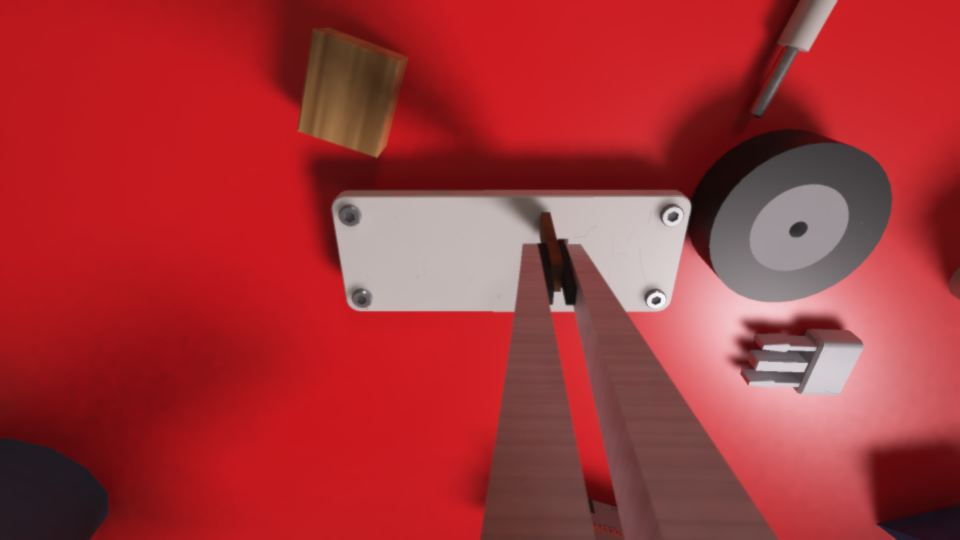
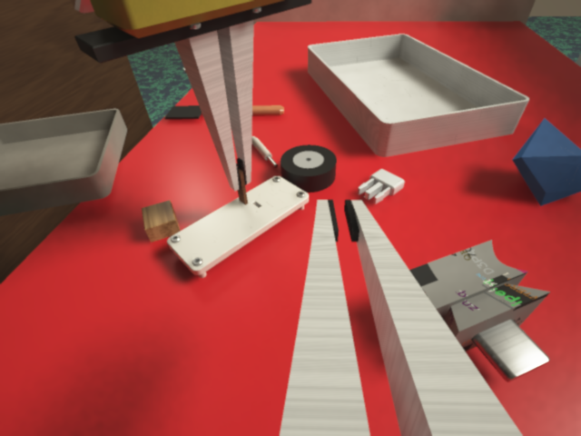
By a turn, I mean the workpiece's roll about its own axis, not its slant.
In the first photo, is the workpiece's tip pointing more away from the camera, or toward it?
away

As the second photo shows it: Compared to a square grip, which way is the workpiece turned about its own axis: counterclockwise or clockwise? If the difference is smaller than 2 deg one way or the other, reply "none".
none

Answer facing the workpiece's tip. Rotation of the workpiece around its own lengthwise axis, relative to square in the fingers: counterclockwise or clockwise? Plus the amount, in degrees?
0 deg

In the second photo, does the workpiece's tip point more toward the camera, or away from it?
away
